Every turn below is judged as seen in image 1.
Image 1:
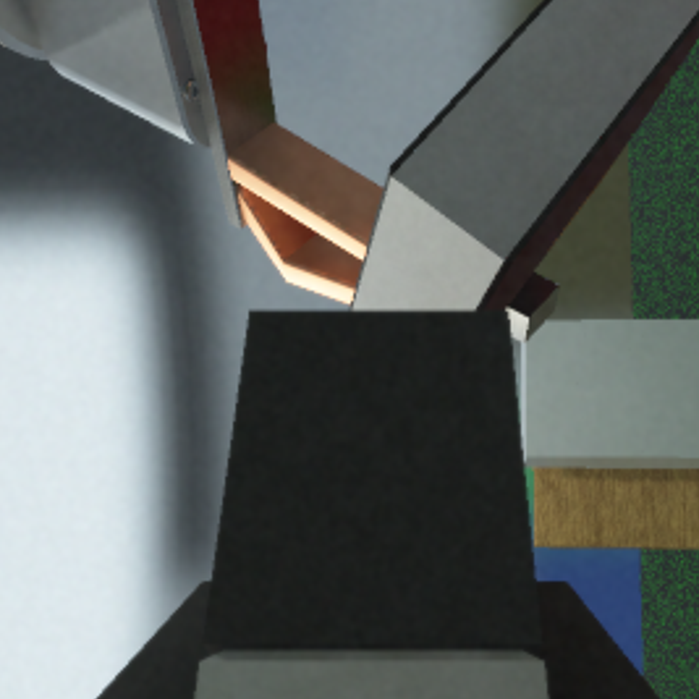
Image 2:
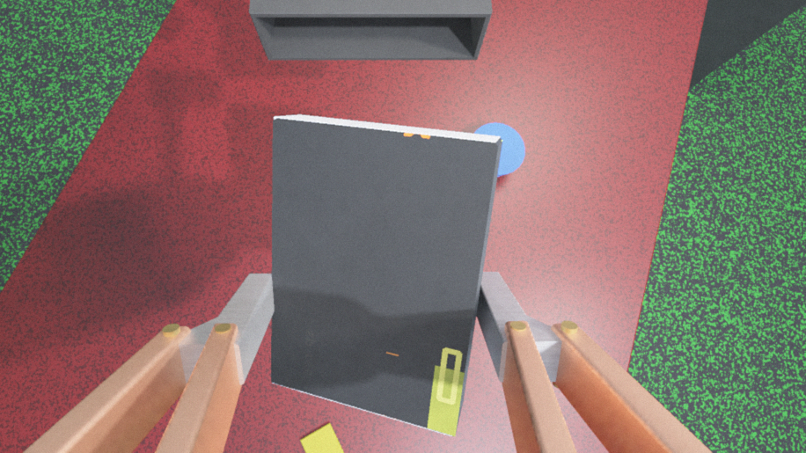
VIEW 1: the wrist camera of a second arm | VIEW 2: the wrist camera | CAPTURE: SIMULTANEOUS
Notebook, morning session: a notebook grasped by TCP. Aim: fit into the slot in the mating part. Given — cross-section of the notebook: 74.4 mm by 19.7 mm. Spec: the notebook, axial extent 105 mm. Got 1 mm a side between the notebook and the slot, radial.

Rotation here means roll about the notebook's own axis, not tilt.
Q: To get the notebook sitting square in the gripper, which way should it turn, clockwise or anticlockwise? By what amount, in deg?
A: 18° anticlockwise
